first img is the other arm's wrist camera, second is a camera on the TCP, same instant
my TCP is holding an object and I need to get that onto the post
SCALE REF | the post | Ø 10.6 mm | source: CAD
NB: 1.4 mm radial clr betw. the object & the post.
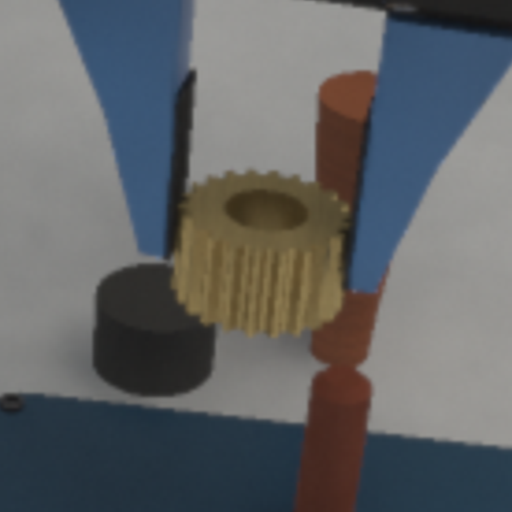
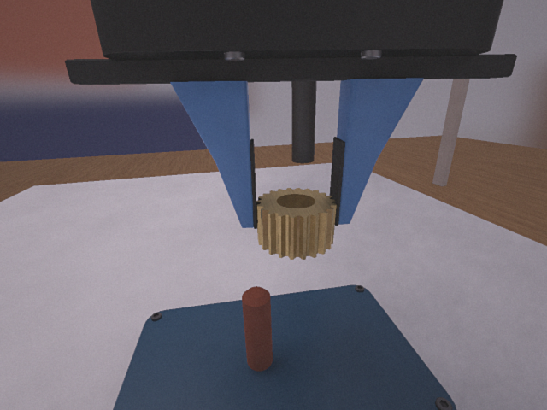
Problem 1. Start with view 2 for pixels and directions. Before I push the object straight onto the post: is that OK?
Not yet. Move the object 14.9 mm left and 7.2 mm toward the camera. Then push it straight on.
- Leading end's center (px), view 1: (257, 291)
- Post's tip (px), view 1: (343, 375)
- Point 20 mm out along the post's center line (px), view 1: (358, 275)
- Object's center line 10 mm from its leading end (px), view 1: (263, 237)
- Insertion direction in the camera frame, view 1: [-0.09, 0.84, 0.53]
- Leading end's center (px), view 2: (295, 238)
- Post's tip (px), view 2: (255, 292)
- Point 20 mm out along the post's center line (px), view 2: (253, 244)
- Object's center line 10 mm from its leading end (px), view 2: (295, 213)
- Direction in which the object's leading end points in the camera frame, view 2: [0.02, 0.92, 0.39]
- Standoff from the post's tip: 17.9 mm
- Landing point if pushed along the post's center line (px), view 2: (294, 278)
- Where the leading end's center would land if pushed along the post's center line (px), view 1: (247, 381)
